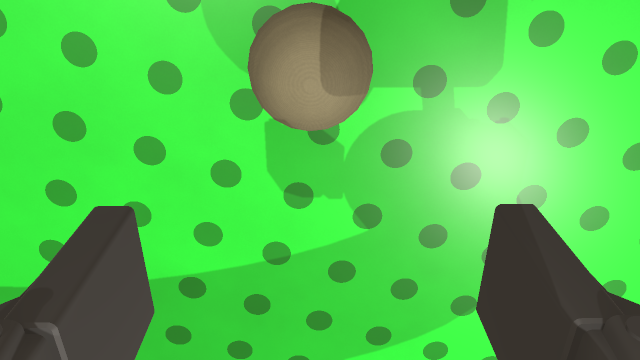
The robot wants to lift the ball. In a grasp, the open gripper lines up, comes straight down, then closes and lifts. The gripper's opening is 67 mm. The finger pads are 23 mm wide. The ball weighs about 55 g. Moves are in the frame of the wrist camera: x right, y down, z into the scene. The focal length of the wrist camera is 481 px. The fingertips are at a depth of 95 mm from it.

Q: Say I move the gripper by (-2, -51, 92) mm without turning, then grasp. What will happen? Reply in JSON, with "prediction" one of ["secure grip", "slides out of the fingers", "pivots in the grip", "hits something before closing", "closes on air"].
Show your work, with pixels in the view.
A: Open fingertips: (227, 91) and (398, 90)
Their height above the table: 61 mm
Way in: clear.
Between the pads: nothing. They close 5 mm short of it.
Answer: {"prediction": "closes on air"}
